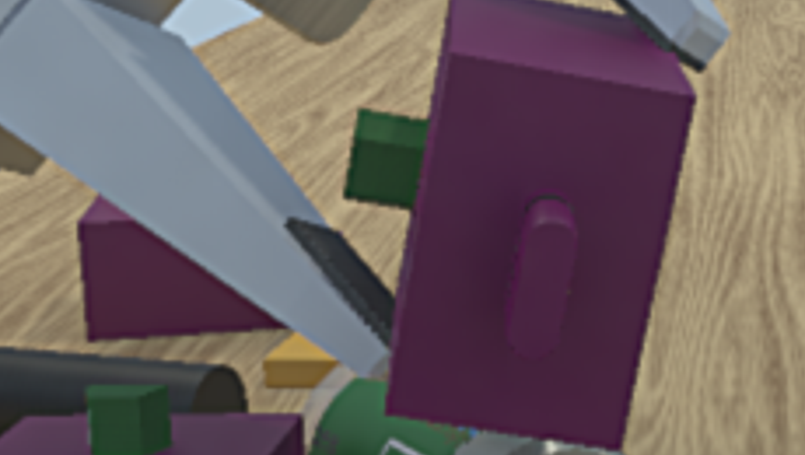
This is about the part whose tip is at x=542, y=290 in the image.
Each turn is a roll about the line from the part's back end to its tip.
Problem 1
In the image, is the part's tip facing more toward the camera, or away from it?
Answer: Toward
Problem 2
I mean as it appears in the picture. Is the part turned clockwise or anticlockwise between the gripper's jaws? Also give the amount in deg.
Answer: 31° anticlockwise
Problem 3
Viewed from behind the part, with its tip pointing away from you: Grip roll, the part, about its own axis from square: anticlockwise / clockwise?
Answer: Clockwise
